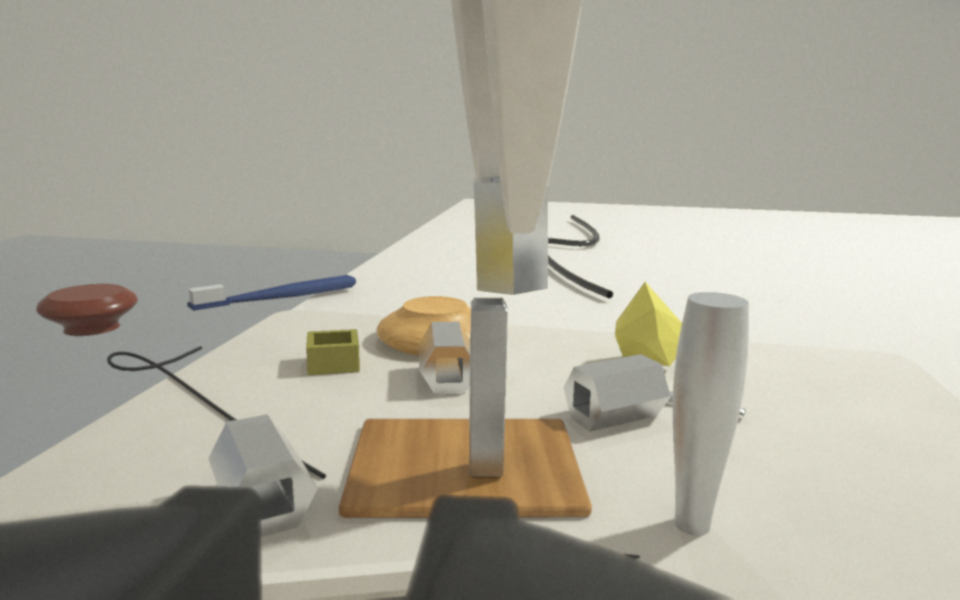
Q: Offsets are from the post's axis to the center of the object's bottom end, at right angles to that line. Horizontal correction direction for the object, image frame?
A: left
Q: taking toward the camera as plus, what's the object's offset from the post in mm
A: -12.9 mm
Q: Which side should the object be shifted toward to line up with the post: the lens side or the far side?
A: the lens side
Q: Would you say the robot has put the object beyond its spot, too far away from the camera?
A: Yes
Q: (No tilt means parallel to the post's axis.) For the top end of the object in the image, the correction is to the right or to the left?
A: right
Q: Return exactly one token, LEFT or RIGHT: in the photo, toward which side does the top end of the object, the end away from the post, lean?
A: LEFT
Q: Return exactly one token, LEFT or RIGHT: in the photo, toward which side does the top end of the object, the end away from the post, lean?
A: LEFT
